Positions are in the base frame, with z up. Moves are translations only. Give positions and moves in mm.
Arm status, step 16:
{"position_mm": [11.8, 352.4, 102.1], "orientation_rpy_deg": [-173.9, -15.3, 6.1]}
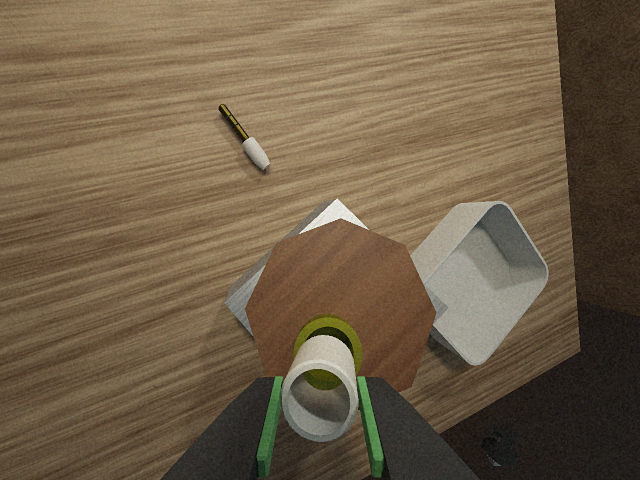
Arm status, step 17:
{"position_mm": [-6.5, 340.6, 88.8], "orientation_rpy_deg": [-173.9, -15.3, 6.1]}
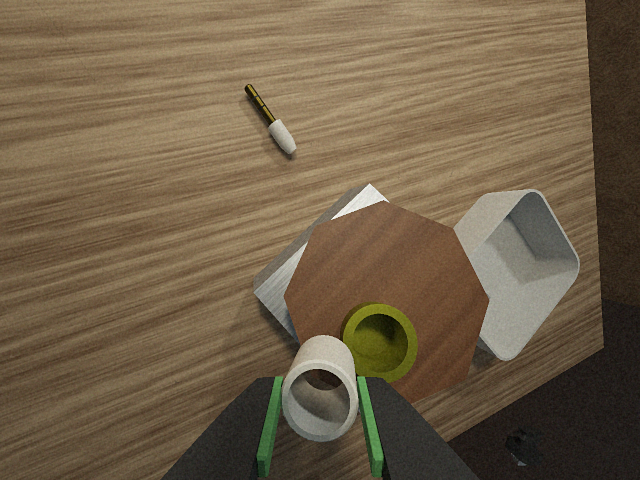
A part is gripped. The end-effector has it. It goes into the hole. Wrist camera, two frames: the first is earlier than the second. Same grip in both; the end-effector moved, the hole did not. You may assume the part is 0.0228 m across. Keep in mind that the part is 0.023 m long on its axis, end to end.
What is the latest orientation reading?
[-173.9, -15.3, 6.1]
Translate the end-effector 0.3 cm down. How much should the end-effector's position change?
[0.0, 0.0, -3.0]
